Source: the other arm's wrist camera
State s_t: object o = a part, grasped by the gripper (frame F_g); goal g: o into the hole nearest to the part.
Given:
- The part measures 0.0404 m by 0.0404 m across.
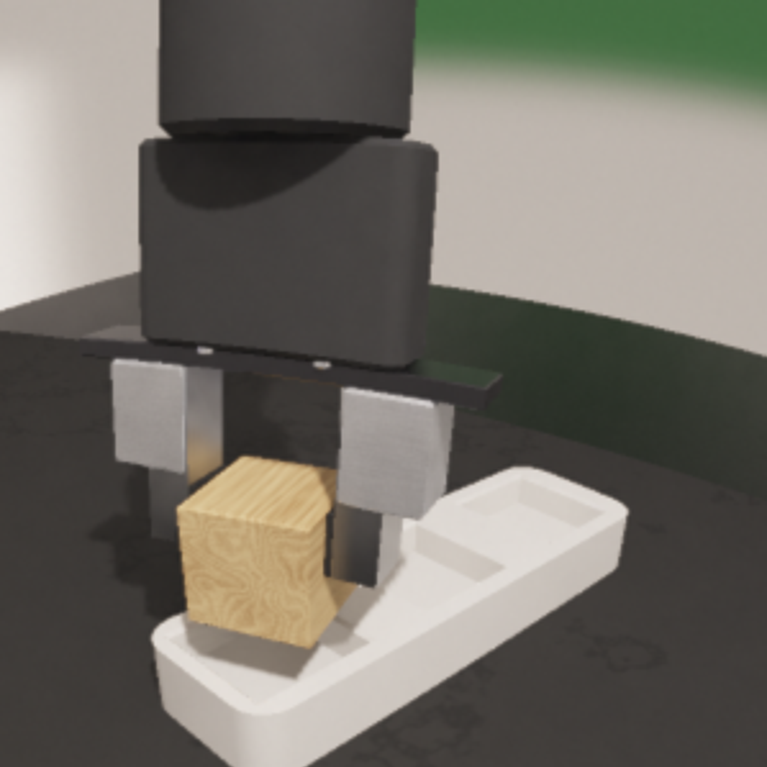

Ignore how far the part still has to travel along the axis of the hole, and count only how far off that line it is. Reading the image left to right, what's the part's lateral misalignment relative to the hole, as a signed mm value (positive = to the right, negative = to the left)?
+3 mm
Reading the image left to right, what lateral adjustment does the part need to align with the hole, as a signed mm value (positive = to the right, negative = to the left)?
-3 mm
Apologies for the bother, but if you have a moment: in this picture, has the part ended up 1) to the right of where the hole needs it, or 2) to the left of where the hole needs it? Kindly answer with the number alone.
1
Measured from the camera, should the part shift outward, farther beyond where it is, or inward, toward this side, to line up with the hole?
Inward
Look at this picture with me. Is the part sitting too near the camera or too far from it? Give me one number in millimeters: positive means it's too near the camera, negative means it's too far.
-3 mm
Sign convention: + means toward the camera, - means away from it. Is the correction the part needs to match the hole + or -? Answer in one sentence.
The correction is +.
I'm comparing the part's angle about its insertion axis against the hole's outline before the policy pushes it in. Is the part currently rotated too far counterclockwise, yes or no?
Yes.
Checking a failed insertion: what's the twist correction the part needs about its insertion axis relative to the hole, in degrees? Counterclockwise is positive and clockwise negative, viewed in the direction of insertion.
-25°
